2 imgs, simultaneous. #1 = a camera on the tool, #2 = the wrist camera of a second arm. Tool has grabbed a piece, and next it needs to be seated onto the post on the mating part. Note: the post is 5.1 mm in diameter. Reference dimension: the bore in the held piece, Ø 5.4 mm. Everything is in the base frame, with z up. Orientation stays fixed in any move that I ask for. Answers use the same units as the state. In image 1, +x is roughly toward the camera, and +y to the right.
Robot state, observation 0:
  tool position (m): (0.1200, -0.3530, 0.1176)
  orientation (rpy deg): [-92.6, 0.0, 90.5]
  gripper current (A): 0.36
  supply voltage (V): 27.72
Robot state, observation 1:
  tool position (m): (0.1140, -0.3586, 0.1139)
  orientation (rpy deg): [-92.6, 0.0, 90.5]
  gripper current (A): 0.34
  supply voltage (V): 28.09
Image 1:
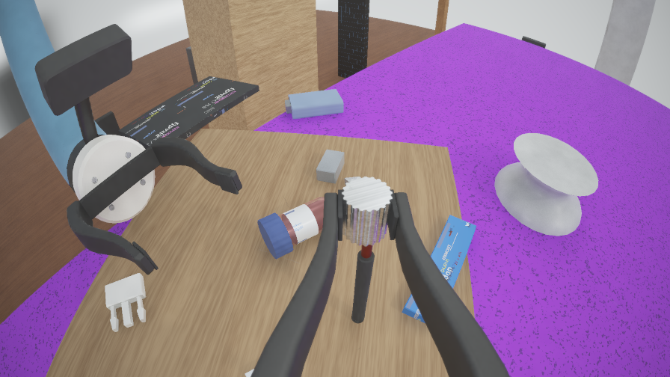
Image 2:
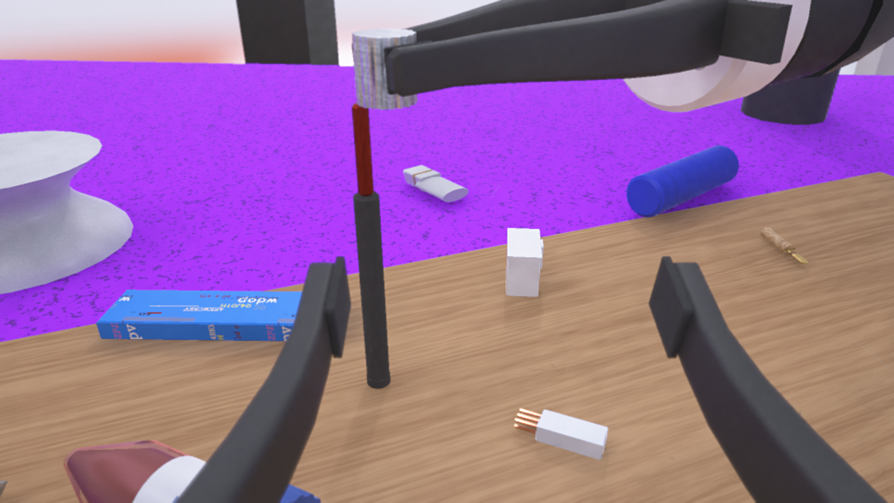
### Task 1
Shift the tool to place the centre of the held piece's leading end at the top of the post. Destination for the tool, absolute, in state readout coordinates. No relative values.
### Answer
(0.1067, -0.3555, 0.1138)
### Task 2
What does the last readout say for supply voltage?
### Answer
28.09 V
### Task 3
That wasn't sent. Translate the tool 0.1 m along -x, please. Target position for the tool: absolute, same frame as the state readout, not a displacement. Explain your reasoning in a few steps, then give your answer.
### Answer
Now at (0.1140, -0.3586, 0.1139)
Move by (-0.1000, 0.0000, 0.0000)
x: 0.1140 - 0.1000 = 0.0140
y: -0.3586 + 0.0000 = -0.3586
z: 0.1139 + 0.0000 = 0.1139
So: (0.0140, -0.3586, 0.1139)
